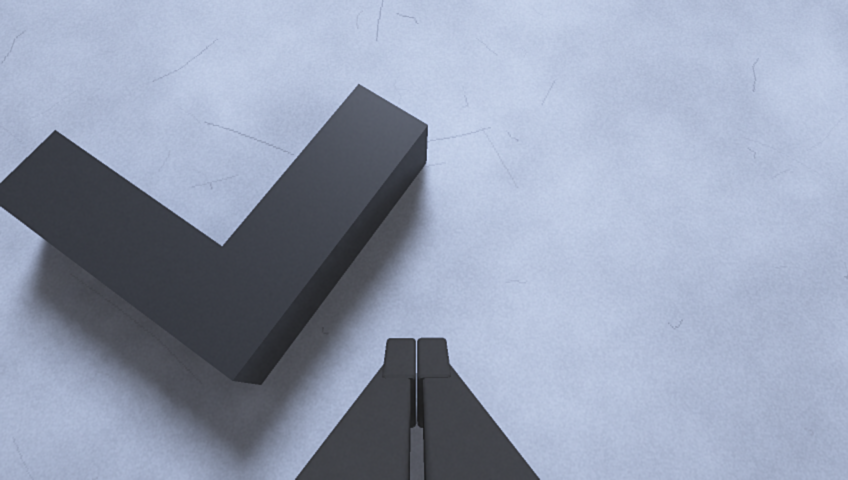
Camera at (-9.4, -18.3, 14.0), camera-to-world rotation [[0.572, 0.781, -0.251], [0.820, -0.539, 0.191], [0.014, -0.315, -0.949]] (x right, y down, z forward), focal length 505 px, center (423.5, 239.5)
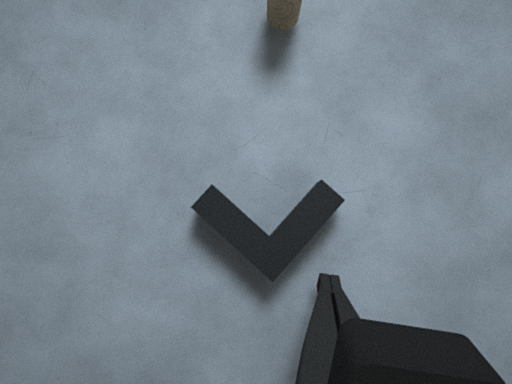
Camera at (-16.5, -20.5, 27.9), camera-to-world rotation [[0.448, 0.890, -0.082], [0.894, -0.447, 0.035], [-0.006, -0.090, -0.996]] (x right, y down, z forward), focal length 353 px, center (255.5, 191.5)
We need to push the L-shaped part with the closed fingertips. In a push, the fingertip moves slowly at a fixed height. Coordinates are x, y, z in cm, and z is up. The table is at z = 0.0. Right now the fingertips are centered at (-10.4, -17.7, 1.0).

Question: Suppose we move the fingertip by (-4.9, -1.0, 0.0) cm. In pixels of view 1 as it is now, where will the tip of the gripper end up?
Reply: (283, 232)

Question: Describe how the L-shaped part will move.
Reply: It slides, and turns counterclockwise by about 10° (seen from above).

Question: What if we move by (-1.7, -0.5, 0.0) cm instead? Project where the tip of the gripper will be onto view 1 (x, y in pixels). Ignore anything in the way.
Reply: (362, 317)

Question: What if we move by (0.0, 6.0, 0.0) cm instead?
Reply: (596, 232)

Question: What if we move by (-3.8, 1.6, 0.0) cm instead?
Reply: (388, 211)

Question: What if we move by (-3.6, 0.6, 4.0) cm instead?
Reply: (340, 172)
